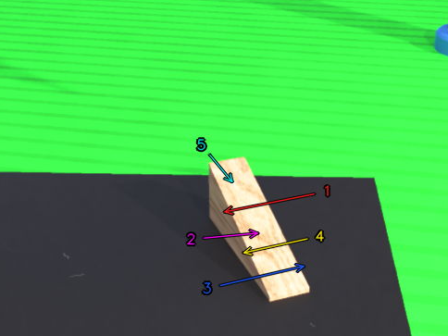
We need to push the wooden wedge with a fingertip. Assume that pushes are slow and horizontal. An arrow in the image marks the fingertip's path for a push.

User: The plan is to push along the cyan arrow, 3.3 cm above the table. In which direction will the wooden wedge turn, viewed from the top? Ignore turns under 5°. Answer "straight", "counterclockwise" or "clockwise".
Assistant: straight
